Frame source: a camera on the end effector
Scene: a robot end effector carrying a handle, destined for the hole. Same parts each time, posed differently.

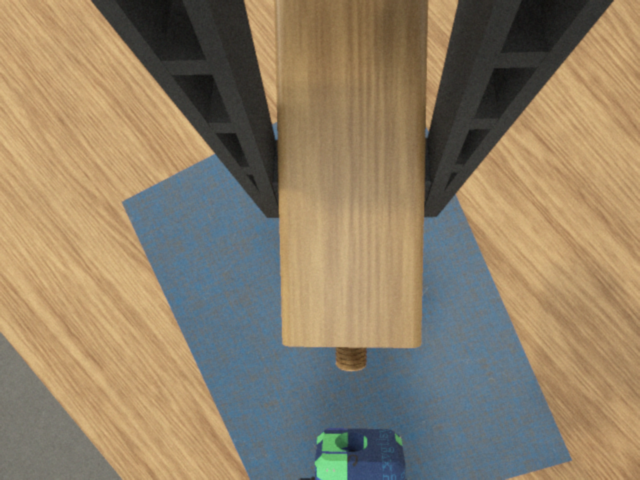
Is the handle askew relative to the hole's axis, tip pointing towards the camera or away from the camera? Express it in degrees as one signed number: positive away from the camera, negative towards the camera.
0

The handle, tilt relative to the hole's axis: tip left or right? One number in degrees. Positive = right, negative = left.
0
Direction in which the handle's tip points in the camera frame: [0.01, 0.98, 0.20]

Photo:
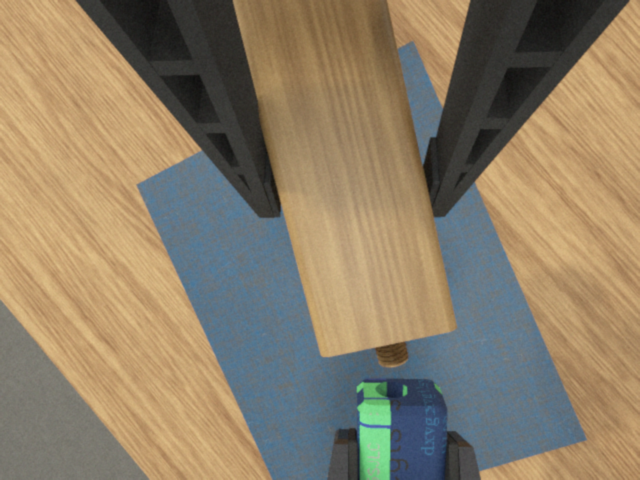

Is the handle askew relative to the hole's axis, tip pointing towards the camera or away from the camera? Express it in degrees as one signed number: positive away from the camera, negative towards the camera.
2

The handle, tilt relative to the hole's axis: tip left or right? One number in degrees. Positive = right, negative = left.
13
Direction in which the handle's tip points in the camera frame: [0.24, 0.95, 0.20]

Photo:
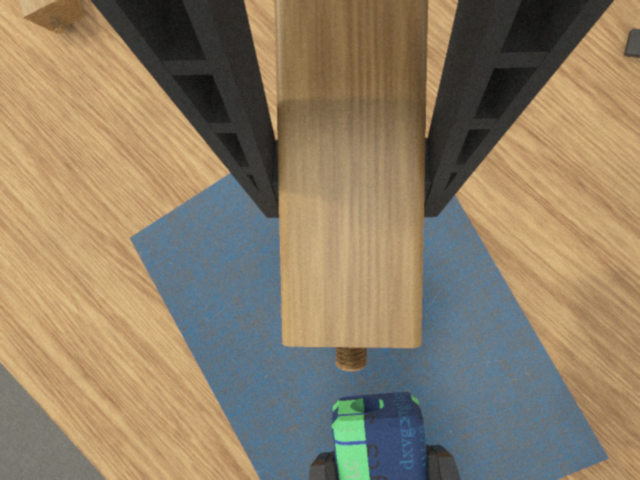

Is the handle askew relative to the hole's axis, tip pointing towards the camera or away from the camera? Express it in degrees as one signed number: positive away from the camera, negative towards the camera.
5

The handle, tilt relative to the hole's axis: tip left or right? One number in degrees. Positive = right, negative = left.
-5
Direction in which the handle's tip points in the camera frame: [0.01, 0.98, 0.20]

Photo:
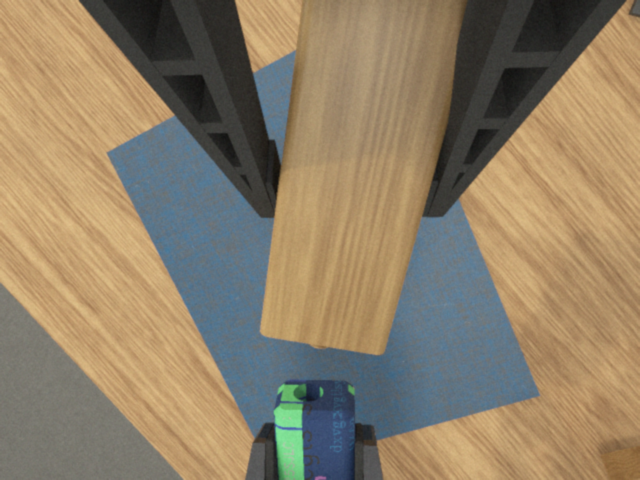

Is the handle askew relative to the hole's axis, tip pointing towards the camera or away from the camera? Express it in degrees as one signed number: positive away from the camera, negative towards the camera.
12

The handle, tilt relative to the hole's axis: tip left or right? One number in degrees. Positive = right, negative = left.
-10
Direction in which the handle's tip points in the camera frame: [-0.15, 0.86, 0.49]

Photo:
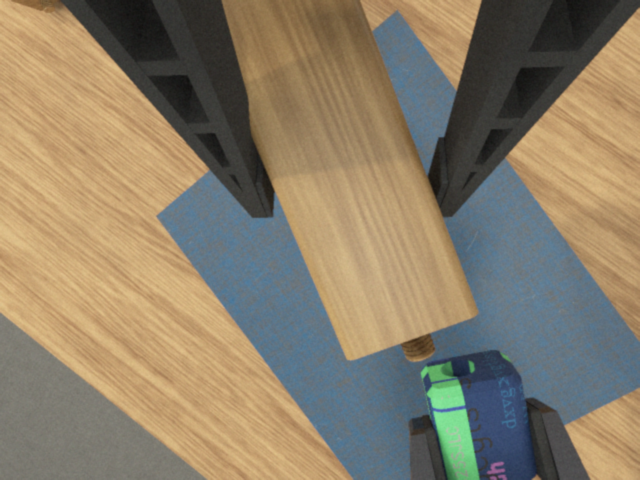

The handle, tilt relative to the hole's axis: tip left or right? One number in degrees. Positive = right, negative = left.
9
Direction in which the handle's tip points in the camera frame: [0.38, 0.90, 0.18]
